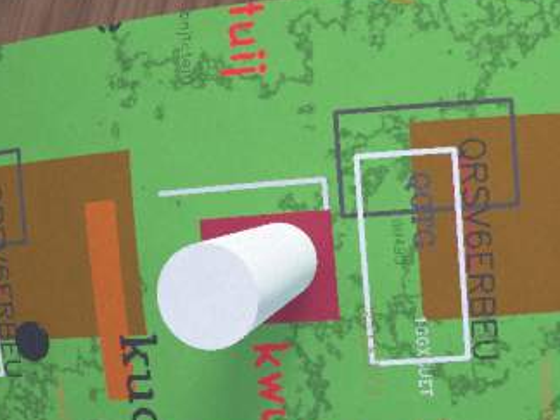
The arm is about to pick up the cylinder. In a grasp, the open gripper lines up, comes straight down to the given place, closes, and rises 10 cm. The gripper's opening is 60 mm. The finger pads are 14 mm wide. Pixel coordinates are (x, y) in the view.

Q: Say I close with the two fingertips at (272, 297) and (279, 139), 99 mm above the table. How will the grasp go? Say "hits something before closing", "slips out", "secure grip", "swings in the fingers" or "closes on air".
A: hits something before closing
